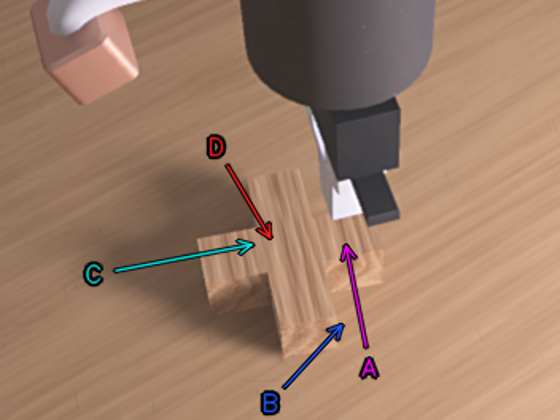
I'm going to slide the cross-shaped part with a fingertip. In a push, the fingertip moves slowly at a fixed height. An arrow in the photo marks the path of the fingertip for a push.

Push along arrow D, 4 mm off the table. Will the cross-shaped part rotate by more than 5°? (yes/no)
no
